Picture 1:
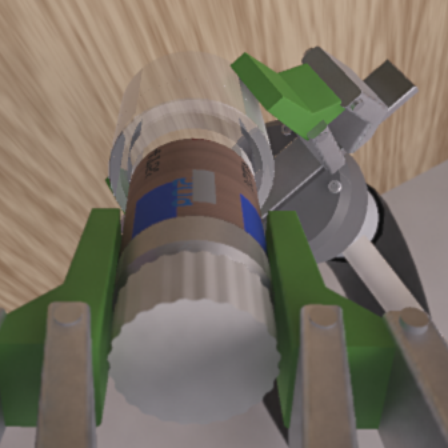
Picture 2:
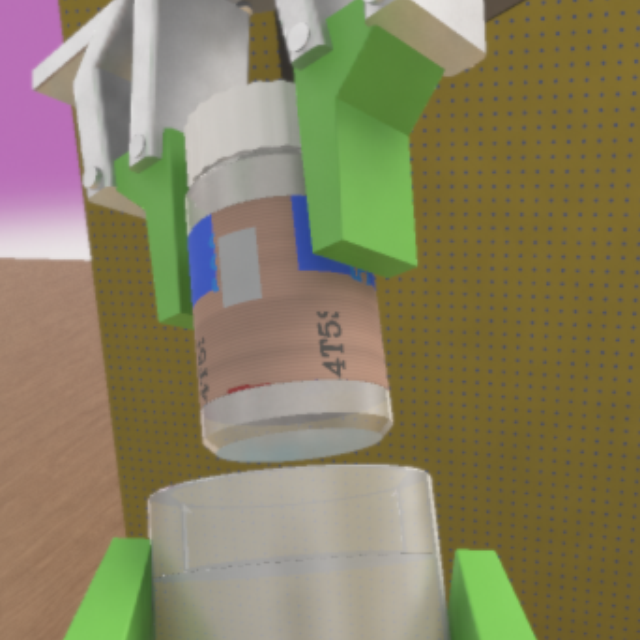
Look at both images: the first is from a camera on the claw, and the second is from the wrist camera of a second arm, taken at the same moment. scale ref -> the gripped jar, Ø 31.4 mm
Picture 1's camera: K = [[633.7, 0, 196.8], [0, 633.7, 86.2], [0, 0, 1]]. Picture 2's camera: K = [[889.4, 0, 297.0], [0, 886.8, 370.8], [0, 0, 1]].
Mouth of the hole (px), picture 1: [191, 174]
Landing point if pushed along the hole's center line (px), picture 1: [192, 164]
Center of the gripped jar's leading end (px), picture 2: [299, 446]
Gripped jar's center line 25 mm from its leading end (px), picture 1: [193, 240]
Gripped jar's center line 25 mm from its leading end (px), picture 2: [284, 303]
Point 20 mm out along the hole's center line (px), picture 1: [192, 217]
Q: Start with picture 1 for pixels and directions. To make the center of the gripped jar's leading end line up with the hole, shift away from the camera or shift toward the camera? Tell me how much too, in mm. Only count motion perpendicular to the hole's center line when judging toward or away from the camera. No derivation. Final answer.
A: Away, 3.0 mm
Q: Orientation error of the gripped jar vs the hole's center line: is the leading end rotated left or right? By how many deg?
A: Right, 0.6 degrees
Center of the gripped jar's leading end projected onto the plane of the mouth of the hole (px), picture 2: [303, 490]
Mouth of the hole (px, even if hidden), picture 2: [289, 489]
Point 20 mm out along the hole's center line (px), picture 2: [280, 369]
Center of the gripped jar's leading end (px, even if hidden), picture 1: [192, 178]
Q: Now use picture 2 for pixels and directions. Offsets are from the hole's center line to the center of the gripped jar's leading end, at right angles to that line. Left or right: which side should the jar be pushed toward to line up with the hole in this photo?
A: left
